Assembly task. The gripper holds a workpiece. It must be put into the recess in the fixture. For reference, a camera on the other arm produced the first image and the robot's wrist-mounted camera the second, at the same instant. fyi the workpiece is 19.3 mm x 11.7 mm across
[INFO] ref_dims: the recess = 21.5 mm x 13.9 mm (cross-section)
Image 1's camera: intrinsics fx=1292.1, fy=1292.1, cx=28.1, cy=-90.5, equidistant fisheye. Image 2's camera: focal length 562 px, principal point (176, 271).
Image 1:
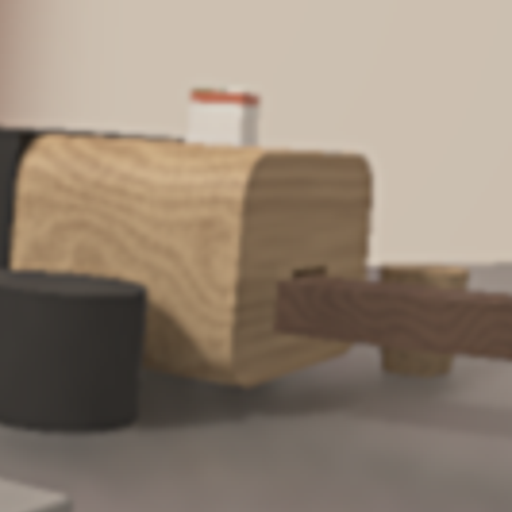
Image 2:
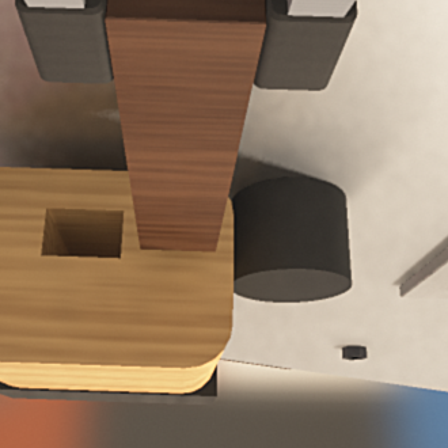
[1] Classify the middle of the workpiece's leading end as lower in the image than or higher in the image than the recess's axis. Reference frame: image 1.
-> lower
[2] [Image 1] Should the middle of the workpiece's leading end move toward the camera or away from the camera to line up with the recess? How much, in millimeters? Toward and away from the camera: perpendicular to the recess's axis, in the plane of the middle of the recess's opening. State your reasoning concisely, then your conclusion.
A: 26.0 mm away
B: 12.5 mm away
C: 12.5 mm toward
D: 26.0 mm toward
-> Image 1: leading end at (293, 303), recess at (308, 294)
Image 2: leading end at (178, 229), recess at (83, 232)
Let g be the gap along the axis, d the offset away from image 1's camera, and s the offset downward in image 1
s ≈ 2.4 mm
In image 1 it looks -3.1 mm out along the axis: 0.92 g + 0.39 d = -3.1
In image 2 it looks 23.1 mm across the axis (right is positive): -0.84 d + 0.54 s = 23.1
Solving: g = 7.6 mm, d = -26.0 mm
Answer: A
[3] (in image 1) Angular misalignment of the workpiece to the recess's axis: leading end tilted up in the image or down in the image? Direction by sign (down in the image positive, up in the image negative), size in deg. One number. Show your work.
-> Leading end at (293, 303)
50 mm back along its center line: (503, 325)
If it were straight, that would be at (503, 325)
The difference has a component of 0.0 px down in the image
At about 4.67 px/mm, that's 0.0 / 4.67 = 0.0 mm
Its back end leans asin(0.0 / 50) = 0° that way
Answer: 0
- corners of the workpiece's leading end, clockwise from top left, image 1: (277, 281), (312, 274), (308, 323), (273, 332)
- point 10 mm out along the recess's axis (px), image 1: (344, 299)
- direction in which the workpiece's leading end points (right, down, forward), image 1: [-0.80, 0.03, 0.59]
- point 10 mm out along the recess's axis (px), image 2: (77, 218)
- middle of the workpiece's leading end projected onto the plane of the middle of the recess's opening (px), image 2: (178, 240)
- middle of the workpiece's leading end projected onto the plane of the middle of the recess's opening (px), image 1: (263, 299)
